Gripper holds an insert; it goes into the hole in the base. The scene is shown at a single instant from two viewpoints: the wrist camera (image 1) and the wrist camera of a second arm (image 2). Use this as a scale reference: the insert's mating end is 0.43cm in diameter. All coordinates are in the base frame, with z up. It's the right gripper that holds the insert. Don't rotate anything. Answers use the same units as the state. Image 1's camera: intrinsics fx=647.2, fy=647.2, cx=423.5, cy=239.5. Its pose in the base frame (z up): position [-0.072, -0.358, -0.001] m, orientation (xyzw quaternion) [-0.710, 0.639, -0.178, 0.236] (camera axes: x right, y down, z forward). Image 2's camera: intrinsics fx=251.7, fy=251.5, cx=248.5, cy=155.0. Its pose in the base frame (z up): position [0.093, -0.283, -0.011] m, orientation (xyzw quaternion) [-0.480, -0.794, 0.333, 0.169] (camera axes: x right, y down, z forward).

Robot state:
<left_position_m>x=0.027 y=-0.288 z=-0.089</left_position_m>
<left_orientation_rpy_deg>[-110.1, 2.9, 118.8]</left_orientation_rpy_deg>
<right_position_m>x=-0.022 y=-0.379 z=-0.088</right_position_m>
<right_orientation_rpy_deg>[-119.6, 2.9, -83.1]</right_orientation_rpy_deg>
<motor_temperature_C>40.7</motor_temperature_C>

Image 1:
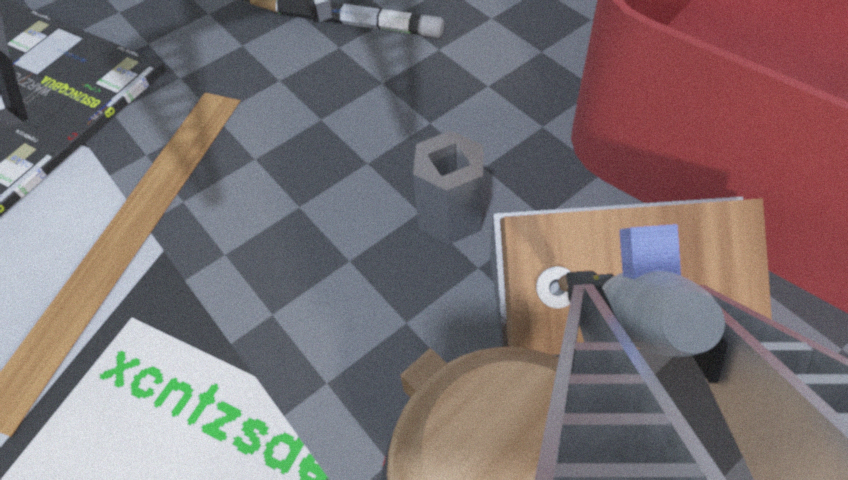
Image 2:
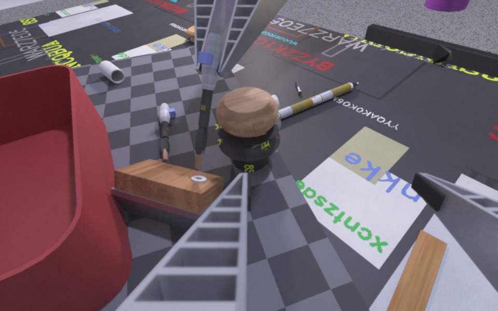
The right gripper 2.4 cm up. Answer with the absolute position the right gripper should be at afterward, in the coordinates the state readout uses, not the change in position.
x=-0.022 y=-0.379 z=-0.064
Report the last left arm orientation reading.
[-110.1, 2.9, 118.8]
